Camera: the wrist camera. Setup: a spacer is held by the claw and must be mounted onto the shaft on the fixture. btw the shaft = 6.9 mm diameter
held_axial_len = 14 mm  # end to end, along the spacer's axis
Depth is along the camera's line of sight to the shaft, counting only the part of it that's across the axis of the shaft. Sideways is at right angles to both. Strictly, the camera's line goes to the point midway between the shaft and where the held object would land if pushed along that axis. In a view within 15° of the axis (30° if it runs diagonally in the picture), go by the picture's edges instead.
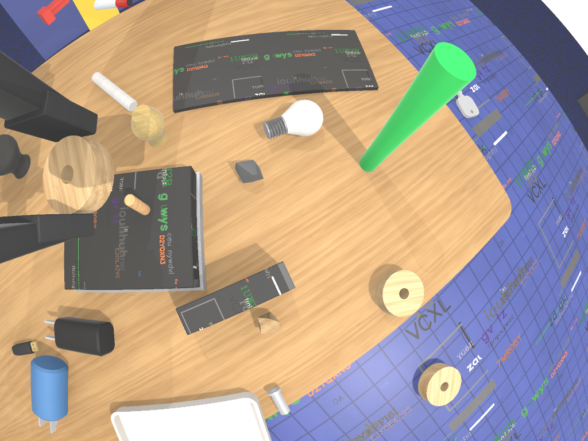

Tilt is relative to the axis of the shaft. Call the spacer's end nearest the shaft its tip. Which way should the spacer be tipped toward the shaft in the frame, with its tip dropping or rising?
dropping
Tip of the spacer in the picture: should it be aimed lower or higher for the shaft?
lower
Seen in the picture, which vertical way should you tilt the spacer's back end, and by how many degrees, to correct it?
Up, 14°
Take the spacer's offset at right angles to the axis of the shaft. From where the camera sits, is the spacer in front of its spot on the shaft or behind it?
behind
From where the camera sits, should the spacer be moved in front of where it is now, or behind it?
in front
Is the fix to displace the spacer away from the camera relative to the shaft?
No
